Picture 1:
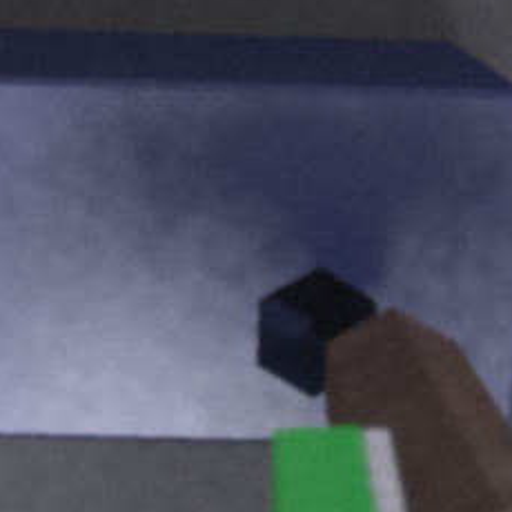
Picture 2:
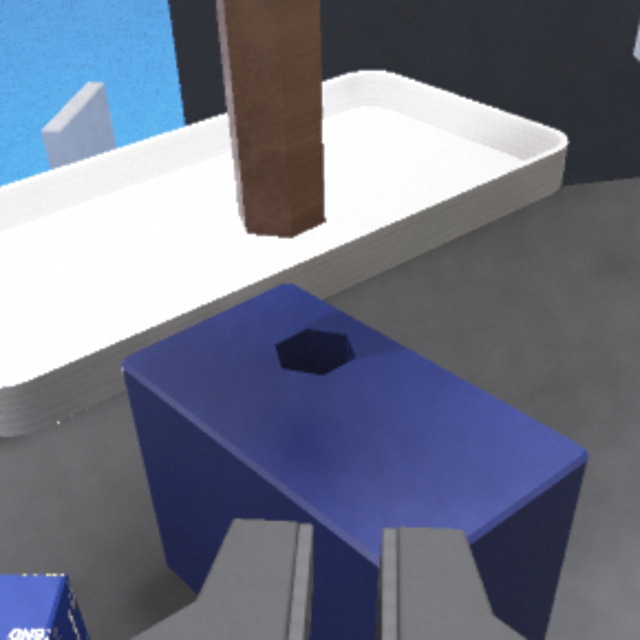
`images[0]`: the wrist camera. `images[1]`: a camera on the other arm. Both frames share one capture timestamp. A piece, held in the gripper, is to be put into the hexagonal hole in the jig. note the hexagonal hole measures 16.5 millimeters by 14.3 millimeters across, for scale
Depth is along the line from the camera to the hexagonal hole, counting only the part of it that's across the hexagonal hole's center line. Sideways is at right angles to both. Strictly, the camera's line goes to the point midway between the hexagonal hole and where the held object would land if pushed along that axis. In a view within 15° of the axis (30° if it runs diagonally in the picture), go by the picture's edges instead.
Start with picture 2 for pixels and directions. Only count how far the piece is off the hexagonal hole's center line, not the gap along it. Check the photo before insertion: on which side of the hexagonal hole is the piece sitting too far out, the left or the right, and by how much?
The left, 4.7 mm
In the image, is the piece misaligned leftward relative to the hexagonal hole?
Yes
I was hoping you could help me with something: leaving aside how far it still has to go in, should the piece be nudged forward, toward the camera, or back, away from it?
forward
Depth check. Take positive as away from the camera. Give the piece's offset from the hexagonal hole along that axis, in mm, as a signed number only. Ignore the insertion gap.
+3.3
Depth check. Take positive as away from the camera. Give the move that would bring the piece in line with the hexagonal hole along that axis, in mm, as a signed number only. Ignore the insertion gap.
-3.3
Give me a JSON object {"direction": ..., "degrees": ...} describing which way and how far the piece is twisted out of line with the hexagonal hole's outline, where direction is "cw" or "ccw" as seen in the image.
{"direction": "ccw", "degrees": 3}
